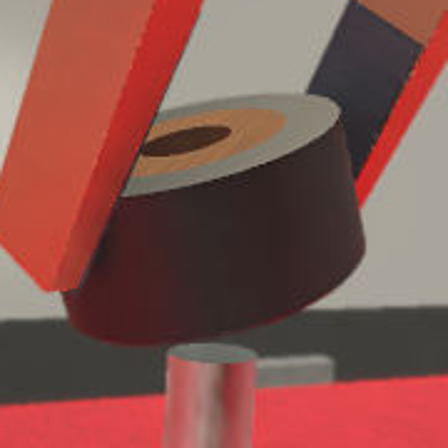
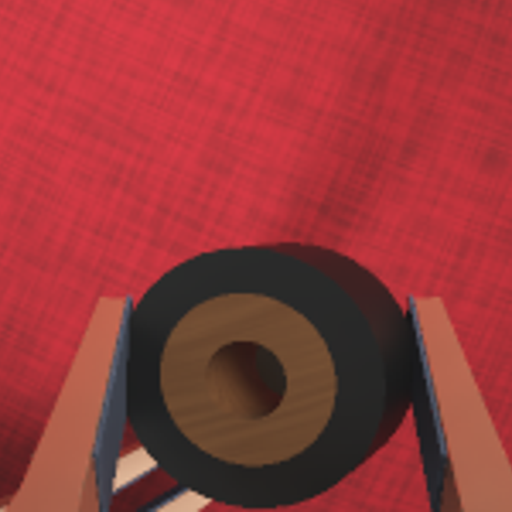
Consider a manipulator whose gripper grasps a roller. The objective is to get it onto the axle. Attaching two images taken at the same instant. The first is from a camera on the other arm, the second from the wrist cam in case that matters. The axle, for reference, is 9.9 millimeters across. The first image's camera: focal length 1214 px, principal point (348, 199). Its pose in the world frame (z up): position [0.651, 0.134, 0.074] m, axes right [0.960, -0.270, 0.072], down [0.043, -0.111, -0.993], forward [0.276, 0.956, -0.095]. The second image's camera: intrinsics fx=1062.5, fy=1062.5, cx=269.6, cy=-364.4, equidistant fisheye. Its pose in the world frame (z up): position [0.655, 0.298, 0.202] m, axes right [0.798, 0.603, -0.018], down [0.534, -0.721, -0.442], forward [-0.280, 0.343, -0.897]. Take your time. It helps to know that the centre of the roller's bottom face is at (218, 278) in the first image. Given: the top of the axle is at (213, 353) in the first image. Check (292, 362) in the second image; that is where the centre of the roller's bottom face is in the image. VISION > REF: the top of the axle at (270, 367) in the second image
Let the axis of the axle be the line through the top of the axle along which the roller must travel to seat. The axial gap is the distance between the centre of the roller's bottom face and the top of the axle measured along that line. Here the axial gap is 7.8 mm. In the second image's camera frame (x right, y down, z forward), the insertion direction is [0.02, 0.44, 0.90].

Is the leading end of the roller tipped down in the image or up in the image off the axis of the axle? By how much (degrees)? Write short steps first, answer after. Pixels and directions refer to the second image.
Leading end at (292, 362)
10 mm back along its center line: (265, 372)
If it were straight, that would be at (292, 378)
The difference has a component of 4.7 px up in the image
At about 7.11 px/mm, that's 4.7 / 7.11 = 0.7 mm
Its rear end leans asin(0.7 / 10) = 4° that way, so its leading end points down in the image
So: 4° down

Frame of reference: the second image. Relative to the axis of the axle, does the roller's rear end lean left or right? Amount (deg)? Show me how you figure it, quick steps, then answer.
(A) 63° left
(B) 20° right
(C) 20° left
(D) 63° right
Leading end at (292, 362)
10 mm back along its center line: (265, 372)
If it were straight, that would be at (292, 378)
The difference has a component of 26.8 px left
At about 7.94 px/mm, that's 26.8 / 7.94 = 3.4 mm
Its rear end leans asin(3.4 / 10) = 20° that way, so its leading end points right
So: C

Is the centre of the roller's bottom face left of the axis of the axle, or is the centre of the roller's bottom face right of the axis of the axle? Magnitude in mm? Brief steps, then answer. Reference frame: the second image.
Leading end at (292, 362), axle at (270, 367)
Gap along the axis ≈ 7.8 mm
Pushed straight on, it lands at (292, 350)
Its miss has a component of 21.3 px right
Scale that way ≈ 7.07 px/mm
Offset = 21.3 / 7.07 = 3.0 mm
So: 3.0 mm right

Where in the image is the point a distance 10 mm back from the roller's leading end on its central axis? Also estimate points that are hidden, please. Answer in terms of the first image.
(198, 197)

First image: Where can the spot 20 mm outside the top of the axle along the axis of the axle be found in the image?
(224, 175)

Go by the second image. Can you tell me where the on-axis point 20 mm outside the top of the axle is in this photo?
(267, 401)

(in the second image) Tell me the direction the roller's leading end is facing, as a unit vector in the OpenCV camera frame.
[0.35, 0.47, 0.81]

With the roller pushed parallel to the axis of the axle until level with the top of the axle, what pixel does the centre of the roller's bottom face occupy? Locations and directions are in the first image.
(214, 345)

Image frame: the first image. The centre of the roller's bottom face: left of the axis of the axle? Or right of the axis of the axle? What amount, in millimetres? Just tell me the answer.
0.1 mm right

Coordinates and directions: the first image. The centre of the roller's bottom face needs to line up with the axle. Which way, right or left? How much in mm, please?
0.1 mm left

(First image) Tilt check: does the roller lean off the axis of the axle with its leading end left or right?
Right

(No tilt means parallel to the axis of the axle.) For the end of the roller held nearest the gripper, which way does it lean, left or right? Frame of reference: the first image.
left
